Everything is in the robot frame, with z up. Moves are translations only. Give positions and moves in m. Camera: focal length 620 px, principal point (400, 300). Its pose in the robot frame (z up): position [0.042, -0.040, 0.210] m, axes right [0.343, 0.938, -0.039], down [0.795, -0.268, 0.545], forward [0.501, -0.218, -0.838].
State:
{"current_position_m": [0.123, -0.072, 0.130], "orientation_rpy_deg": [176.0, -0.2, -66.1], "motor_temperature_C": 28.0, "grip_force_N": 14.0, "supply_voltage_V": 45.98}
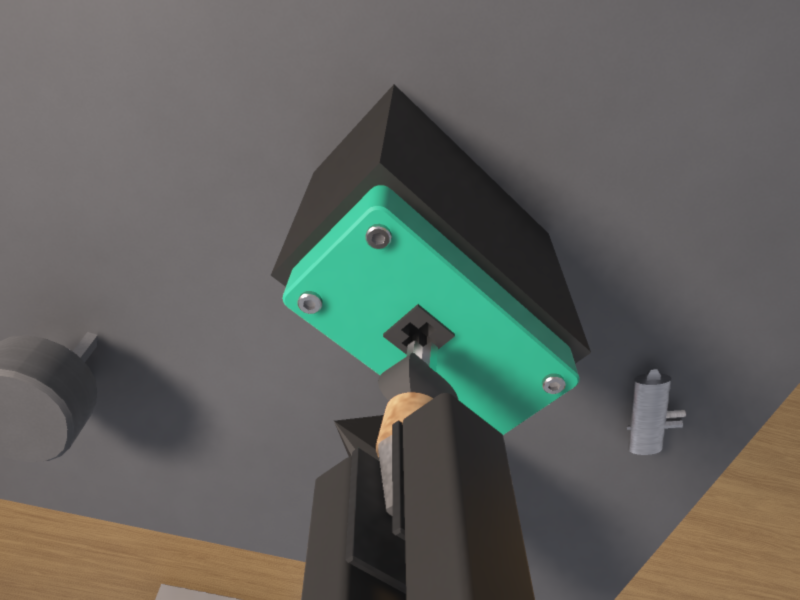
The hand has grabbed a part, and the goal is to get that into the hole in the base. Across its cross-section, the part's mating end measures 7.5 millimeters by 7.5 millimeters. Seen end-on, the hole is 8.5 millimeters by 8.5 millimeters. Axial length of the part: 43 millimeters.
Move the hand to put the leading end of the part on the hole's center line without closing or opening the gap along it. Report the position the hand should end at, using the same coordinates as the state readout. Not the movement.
[0.122, -0.073, 0.130]
